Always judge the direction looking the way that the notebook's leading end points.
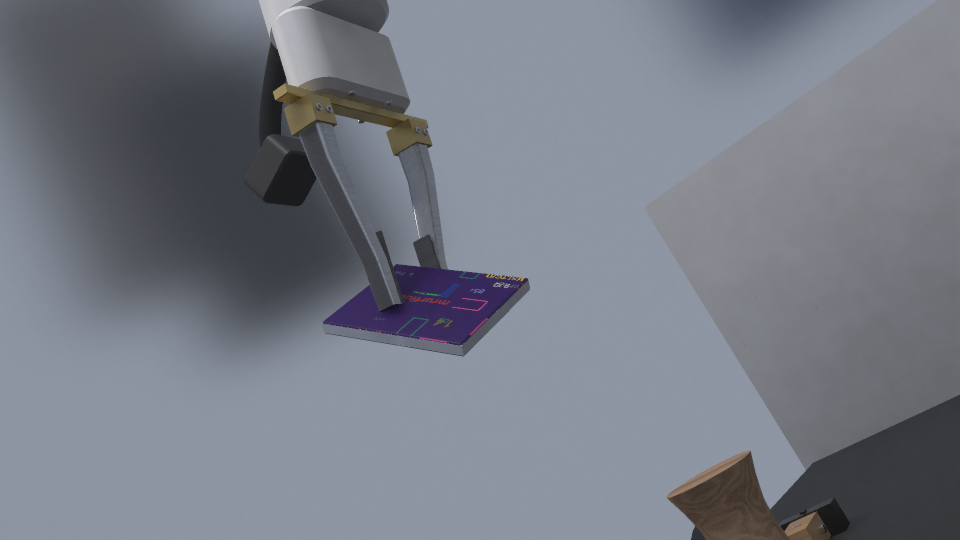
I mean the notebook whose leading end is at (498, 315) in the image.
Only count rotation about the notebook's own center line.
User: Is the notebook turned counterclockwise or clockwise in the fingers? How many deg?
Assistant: clockwise, 29°
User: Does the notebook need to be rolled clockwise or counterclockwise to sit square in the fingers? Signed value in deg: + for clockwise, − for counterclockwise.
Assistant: -29
